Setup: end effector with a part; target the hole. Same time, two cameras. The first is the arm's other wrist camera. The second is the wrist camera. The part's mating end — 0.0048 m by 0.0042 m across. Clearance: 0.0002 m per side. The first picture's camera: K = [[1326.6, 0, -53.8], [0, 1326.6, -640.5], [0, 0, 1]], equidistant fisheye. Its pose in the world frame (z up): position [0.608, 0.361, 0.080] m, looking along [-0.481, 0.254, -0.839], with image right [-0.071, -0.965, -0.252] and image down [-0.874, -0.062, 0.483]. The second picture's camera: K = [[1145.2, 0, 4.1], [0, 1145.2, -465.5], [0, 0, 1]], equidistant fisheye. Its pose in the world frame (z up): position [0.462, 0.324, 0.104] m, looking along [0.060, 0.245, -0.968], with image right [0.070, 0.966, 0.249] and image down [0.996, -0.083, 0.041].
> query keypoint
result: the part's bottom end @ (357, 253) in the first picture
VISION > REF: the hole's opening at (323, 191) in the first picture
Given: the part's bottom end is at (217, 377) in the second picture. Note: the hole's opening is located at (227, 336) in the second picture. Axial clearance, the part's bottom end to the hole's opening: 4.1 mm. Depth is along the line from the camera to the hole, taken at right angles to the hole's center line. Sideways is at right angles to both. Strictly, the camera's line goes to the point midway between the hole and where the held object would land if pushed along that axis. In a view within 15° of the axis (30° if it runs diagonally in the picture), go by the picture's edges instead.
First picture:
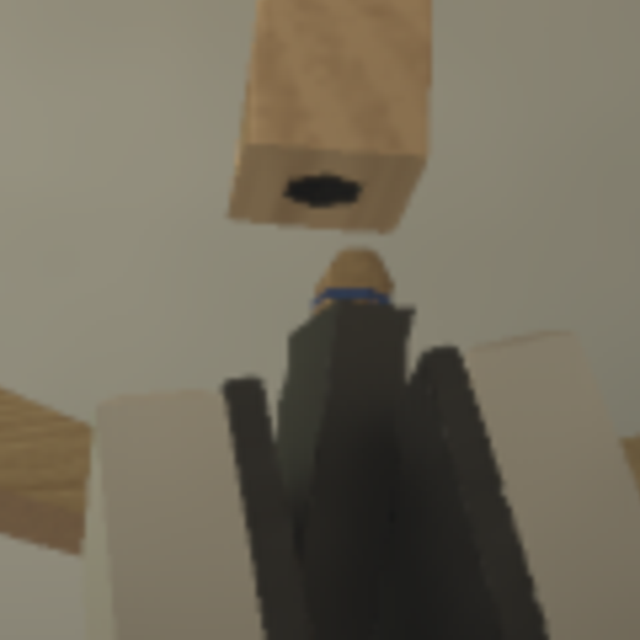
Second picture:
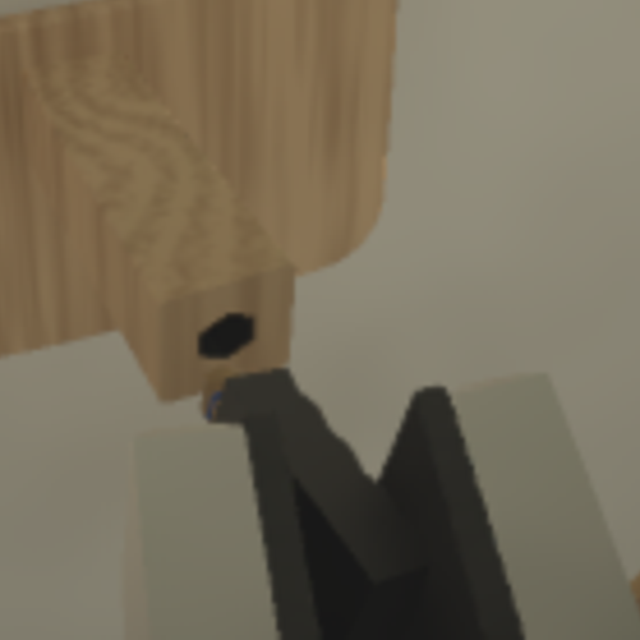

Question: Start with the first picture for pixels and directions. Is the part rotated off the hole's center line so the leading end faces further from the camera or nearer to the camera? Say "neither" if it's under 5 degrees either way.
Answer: neither
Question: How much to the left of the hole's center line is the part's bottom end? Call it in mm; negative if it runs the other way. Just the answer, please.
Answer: -2.5
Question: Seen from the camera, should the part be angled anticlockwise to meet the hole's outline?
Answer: Yes
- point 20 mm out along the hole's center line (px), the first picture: (283, 488)
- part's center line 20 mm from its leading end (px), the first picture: (315, 560)
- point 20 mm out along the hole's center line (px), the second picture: (349, 507)
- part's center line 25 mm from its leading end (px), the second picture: (383, 606)
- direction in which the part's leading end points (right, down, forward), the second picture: [-0.25, 0.00, 0.97]
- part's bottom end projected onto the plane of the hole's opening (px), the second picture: (196, 344)
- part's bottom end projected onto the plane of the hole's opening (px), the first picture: (363, 195)
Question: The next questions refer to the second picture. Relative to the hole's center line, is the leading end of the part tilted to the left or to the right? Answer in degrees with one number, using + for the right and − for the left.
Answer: -1
